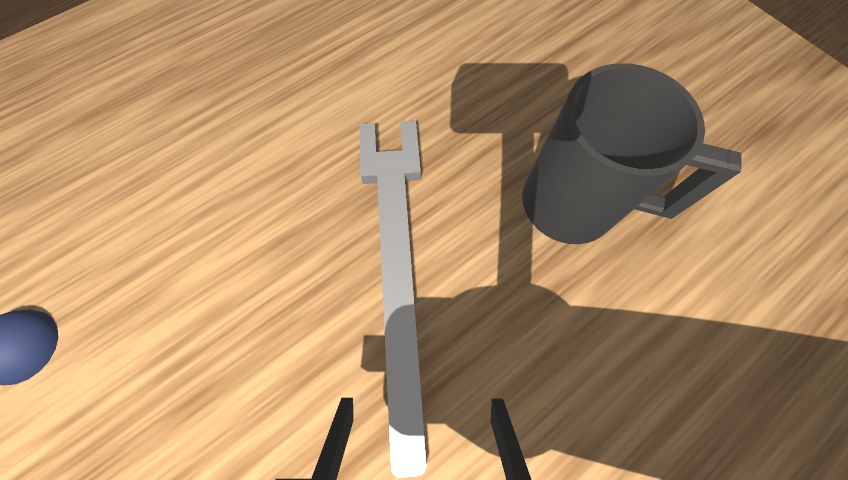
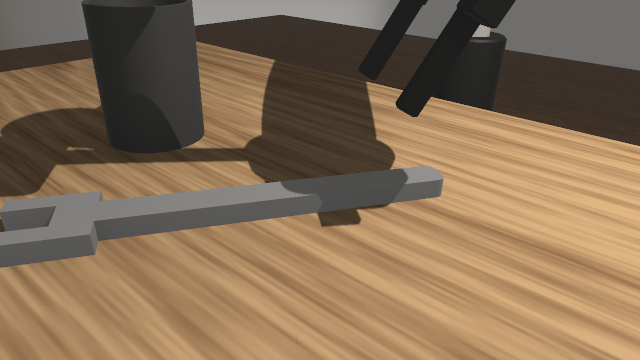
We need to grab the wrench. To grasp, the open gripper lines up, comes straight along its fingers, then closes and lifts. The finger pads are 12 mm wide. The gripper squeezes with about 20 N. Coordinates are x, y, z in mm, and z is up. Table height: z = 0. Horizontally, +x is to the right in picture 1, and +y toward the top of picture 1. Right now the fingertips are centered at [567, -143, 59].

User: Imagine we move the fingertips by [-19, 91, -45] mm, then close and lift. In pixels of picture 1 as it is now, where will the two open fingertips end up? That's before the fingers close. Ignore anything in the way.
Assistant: [344, 251] and [441, 252]

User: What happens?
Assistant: The fingers miss it, and close on air.

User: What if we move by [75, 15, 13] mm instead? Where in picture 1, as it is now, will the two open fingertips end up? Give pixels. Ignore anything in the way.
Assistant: [521, 372] and [663, 374]

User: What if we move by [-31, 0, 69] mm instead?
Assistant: [212, 417] and [425, 419]

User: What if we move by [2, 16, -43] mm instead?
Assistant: [371, 373] and [480, 374]

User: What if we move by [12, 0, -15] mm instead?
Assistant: [382, 406] and [509, 407]
